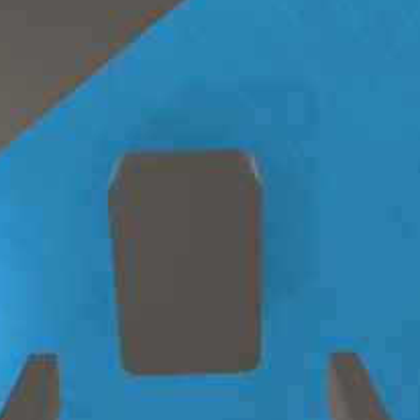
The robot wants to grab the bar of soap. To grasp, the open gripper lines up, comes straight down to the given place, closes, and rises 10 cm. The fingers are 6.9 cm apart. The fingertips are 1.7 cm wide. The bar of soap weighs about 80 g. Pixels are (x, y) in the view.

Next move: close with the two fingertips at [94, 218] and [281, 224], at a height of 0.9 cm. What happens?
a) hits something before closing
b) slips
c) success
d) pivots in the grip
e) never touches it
c
